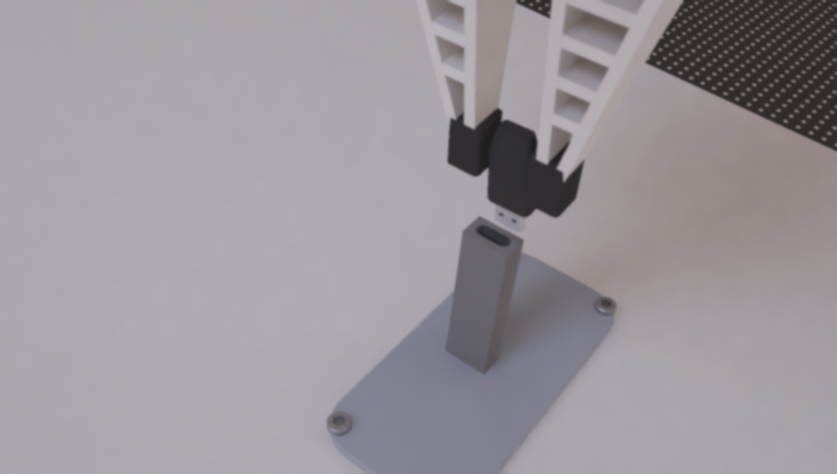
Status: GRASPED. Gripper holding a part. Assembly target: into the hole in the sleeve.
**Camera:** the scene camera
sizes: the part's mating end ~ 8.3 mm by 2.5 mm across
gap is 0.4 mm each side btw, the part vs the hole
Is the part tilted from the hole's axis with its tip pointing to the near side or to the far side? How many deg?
4.6° to the far side

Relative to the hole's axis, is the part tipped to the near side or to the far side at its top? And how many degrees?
4.6° to the near side

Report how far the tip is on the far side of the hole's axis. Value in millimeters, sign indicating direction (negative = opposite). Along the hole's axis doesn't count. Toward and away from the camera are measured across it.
-3.5

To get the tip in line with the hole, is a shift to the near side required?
No

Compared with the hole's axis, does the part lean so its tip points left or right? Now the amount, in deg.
4.7° right

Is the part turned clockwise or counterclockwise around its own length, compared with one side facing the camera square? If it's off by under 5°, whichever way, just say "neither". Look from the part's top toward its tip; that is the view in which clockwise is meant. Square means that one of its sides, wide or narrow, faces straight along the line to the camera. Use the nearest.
Clockwise

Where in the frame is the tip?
(509, 224)

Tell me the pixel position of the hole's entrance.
(493, 235)

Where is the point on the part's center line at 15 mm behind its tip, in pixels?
(513, 179)

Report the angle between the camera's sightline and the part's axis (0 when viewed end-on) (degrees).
44.1

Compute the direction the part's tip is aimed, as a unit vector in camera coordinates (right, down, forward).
[0.03, 0.68, 0.73]

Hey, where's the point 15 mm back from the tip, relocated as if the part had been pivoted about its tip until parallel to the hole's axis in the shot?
(518, 176)

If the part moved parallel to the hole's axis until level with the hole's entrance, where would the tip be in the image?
(505, 247)

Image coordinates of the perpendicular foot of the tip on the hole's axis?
(497, 212)

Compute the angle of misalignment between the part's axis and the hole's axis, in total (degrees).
6.6
